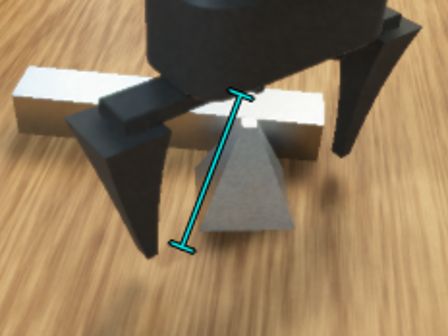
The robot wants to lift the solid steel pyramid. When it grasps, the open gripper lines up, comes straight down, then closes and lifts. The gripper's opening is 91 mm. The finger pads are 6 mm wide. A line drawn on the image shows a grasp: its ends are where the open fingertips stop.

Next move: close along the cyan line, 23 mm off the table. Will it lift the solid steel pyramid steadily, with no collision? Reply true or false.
false
